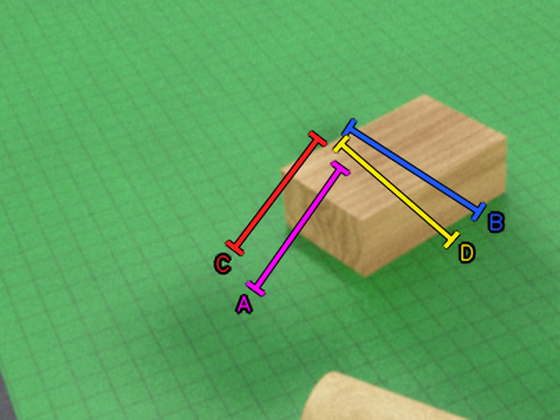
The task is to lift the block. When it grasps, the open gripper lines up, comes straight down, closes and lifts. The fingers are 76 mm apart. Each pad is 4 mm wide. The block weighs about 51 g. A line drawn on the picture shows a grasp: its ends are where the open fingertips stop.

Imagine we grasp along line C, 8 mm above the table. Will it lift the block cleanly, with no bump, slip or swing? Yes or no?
No
